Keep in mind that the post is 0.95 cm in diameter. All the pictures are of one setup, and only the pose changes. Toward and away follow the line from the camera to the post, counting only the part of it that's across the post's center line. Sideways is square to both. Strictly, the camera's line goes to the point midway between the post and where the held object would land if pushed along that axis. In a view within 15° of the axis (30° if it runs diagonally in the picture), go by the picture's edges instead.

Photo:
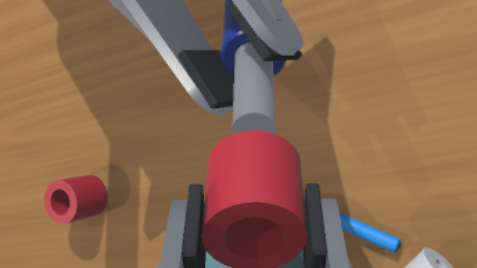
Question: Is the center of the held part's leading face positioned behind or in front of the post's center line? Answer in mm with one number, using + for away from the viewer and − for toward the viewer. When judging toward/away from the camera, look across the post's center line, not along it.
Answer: 0
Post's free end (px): (254, 129)
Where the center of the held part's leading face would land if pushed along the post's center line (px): (254, 129)
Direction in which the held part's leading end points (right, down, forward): [-0.03, -0.63, 0.77]

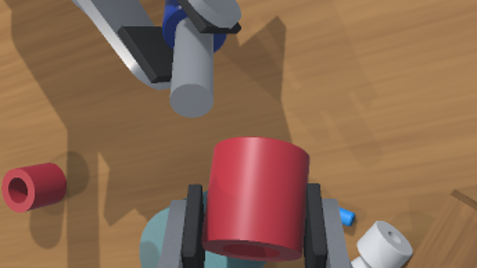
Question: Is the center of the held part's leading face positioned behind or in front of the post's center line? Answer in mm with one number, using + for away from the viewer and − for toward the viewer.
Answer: -2
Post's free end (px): (191, 101)
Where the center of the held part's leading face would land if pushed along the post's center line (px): (257, 93)
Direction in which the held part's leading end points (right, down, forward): [0.09, -0.92, 0.39]

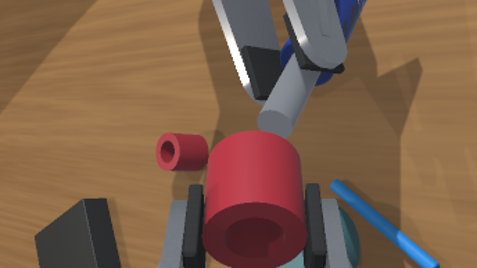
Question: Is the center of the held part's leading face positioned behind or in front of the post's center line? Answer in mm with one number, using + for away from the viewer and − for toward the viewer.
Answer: -15
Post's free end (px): (274, 125)
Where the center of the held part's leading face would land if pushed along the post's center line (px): (295, 85)
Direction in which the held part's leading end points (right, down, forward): [-0.03, -0.63, 0.77]

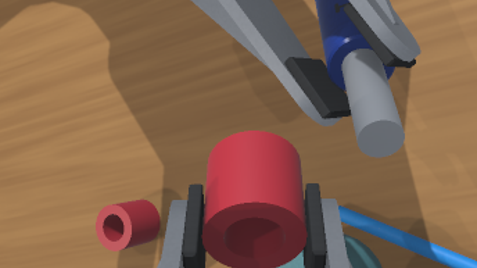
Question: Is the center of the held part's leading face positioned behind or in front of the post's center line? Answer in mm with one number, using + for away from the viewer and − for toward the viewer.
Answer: 2
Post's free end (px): (381, 139)
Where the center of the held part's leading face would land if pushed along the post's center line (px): (254, 162)
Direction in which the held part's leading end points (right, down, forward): [-0.03, -0.63, 0.77]

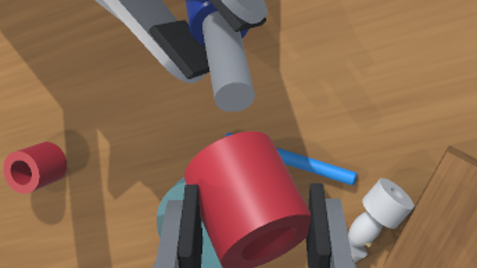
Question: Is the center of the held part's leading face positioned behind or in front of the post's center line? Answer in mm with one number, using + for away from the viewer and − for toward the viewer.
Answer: -8
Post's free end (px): (234, 97)
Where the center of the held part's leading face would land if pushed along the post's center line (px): (214, 77)
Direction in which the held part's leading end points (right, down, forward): [-0.42, -0.76, 0.49]

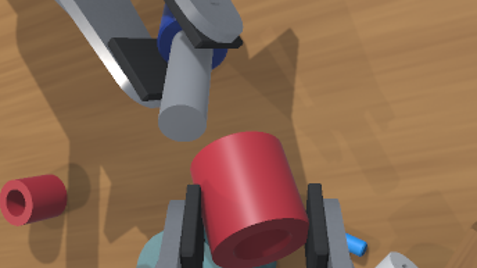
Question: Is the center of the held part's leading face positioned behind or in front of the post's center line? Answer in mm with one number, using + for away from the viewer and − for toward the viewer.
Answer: 5
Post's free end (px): (182, 123)
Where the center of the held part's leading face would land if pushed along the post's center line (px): (237, 147)
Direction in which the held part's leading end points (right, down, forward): [-0.28, -0.78, 0.56]

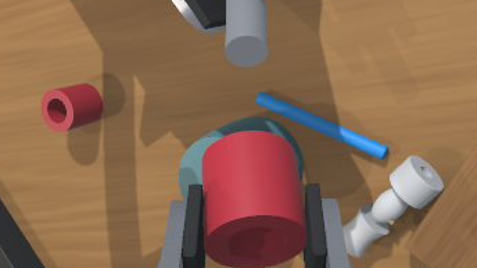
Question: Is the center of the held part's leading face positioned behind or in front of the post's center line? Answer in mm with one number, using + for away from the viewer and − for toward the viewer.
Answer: 5
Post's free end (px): (246, 51)
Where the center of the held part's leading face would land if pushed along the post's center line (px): (247, 68)
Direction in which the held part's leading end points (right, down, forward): [-0.10, -0.75, 0.66]
